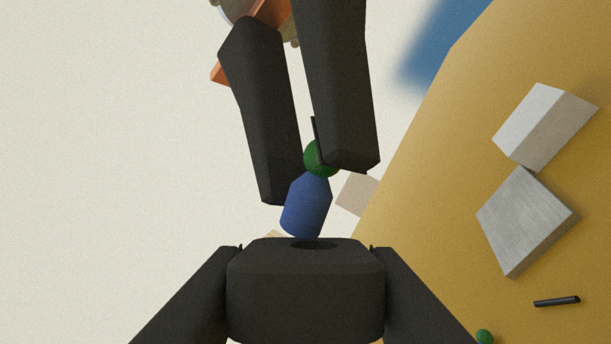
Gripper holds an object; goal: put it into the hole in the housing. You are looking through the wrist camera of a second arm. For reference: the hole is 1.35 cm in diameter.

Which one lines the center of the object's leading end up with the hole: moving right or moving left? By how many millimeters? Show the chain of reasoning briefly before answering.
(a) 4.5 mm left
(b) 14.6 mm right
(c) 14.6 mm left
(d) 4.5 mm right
Leading end at (299, 228), hole at (314, 245)
Gap along the axis ≈ 3.7 mm
Pushed straight in, it lands at (299, 240)
Its miss has a component of 15.1 px left
Scale that way ≈ 3.36 px/mm
Offset = 15.1 / 3.36 = 4.5 mm
Final answer: d

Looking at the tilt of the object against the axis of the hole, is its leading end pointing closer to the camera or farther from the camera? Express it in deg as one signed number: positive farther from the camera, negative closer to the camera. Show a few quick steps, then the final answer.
If it were straight, the object would be seen about 83° from end-on
It's seen about 63° from end-on
Its rear end leans 83 - 63 = 20° closer to the camera, so its leading end points farther from the camera
Final answer: 20

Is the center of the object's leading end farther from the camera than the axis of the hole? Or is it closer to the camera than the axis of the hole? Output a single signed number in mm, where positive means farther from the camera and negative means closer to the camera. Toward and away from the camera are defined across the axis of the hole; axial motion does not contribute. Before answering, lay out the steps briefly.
Leading end at (299, 228), hole at (314, 245)
Gap along the axis ≈ 3.7 mm
Pushed straight in, it lands at (299, 240)
Its miss has a component of 4.7 px farther from the camera
Scale that way ≈ 0.6 px/mm
Offset = 4.7 / 0.6 = 7.8 mm
Final answer: 7.8

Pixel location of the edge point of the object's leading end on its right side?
(318, 233)

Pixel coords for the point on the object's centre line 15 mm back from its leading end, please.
(314, 184)

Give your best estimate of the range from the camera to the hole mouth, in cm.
8.7 cm

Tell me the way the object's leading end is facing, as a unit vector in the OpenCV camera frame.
[-0.31, 0.91, 0.28]

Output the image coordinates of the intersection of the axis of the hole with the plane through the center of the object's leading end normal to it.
(314, 231)
